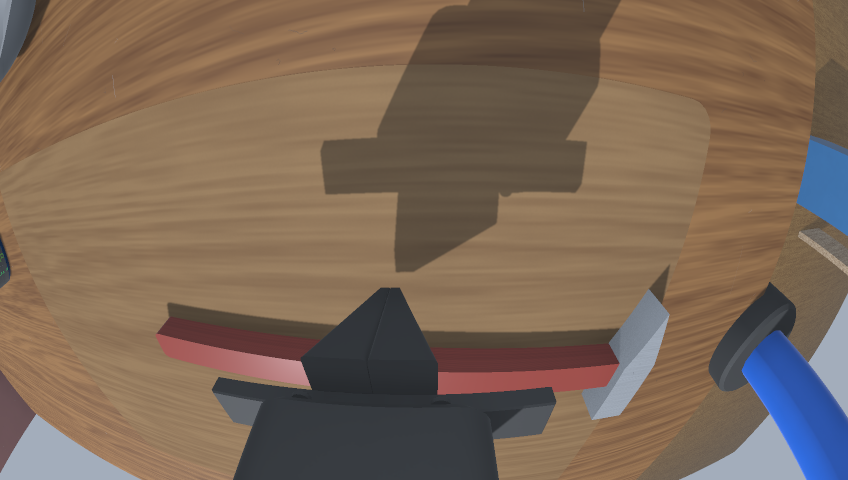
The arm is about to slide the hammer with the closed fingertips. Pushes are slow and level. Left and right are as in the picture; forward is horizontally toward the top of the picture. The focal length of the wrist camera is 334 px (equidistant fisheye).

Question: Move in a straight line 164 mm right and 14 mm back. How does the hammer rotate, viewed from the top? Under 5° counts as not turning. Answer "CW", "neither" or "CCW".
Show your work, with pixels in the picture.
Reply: The push goes from (391, 297) to (704, 304).
In the picture, it goes mostly right.
The center of mass is at (588, 372).
The push's line passes above the center of mass.
Pushing right, above the center of mass, turns it clockwise.
Answer: CW

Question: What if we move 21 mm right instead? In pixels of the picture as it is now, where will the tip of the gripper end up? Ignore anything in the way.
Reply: (445, 297)

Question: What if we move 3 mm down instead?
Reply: (391, 293)

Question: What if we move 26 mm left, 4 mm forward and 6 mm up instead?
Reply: (320, 296)
